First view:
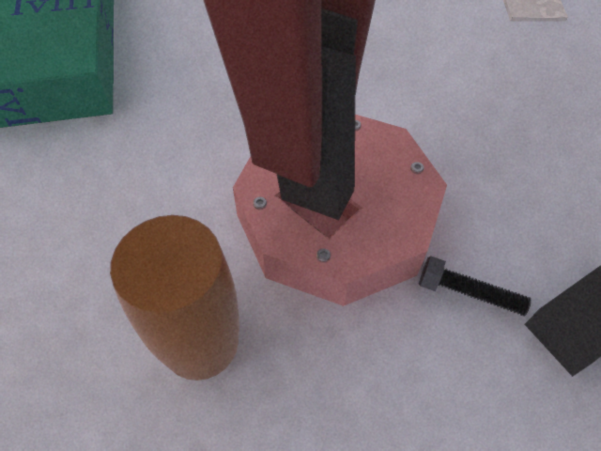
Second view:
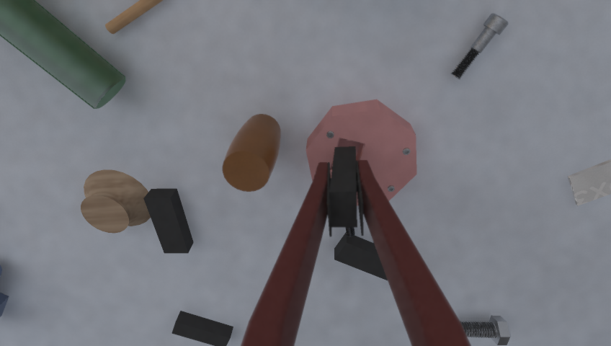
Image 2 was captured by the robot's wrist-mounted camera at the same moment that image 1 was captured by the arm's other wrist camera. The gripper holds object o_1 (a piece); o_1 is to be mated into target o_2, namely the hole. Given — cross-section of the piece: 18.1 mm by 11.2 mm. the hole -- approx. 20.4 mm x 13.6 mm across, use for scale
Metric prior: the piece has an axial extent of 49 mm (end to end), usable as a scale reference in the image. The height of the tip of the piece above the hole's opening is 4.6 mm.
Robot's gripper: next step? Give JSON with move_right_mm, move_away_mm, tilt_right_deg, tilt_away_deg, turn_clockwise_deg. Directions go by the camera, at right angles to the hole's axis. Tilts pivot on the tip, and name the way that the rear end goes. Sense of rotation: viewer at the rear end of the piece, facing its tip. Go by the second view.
{"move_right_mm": 0.8, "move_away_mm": 0.0, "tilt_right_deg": 3, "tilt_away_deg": 4, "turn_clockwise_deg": 17}
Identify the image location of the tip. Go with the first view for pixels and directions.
[317, 194]
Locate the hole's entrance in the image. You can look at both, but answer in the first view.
[318, 201]
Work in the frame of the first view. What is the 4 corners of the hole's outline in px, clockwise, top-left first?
[277, 195], [308, 170], [359, 208], [328, 236]
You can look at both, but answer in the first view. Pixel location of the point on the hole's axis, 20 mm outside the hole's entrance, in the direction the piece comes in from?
[321, 158]
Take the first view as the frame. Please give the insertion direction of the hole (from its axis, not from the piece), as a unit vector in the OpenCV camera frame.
[-0.01, 0.54, 0.84]
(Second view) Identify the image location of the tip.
[345, 161]
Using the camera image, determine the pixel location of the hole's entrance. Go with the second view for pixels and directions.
[347, 157]
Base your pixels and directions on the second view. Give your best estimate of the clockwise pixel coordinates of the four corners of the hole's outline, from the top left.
[339, 139], [363, 144], [353, 175], [330, 170]
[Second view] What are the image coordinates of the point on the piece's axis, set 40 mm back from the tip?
[344, 199]
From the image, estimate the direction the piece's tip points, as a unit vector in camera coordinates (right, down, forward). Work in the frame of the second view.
[0.12, -0.46, 0.88]
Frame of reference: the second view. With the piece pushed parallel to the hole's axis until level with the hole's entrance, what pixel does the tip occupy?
[345, 157]
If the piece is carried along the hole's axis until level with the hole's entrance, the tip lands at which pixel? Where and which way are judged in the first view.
[317, 203]
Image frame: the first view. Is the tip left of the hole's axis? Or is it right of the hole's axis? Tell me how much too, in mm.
left, 0.3 mm
